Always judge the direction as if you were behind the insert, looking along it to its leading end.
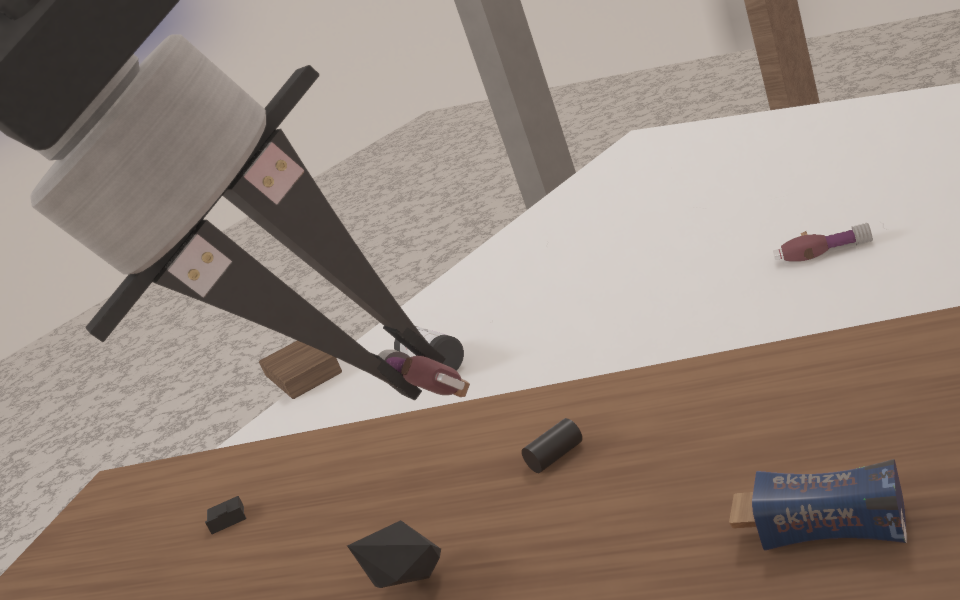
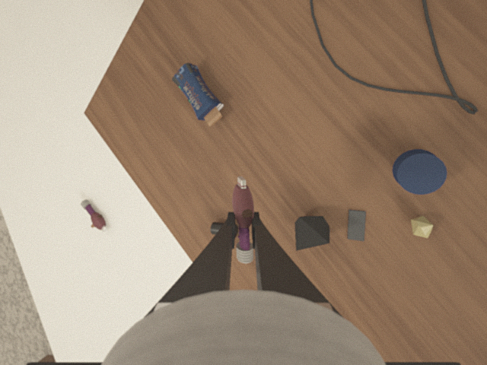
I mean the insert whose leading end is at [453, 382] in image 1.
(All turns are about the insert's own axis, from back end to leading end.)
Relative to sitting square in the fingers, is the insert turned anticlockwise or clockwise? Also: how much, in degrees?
16° clockwise
